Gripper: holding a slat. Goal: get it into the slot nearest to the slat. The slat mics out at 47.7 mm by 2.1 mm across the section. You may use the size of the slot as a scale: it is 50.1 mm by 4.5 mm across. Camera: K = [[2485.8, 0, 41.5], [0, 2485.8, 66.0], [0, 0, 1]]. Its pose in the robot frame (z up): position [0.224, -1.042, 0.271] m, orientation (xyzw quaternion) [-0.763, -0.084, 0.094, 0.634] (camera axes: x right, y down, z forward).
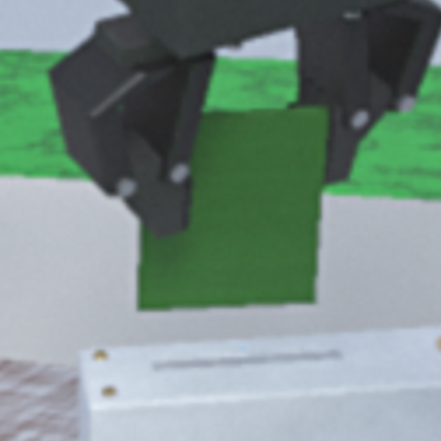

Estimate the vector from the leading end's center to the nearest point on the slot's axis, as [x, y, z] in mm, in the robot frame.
[6.0, -0.9, -0.8]

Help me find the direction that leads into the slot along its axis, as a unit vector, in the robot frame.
[-0.09, 0.24, -0.97]

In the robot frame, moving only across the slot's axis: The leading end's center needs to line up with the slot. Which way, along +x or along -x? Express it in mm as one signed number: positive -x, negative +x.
-6.0

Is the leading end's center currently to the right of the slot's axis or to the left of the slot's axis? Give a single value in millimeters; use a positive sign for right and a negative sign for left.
-5.8

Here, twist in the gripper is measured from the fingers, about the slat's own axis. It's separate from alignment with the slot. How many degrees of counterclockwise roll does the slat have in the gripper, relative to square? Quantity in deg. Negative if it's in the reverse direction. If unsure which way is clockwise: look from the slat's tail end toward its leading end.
-25

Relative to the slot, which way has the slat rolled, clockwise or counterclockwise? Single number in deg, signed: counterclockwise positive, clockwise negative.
-1

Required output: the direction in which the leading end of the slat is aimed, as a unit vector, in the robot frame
[-0.11, 0.30, -0.95]
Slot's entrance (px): (246, 358)
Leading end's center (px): (226, 306)
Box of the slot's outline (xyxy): [152, 348, 340, 369]
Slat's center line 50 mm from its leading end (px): (233, 143)
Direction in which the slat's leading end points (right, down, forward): [0.00, 0.88, 0.48]
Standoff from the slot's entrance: 14.8 mm
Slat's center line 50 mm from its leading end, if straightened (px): (229, 137)
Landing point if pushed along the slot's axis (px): (225, 354)
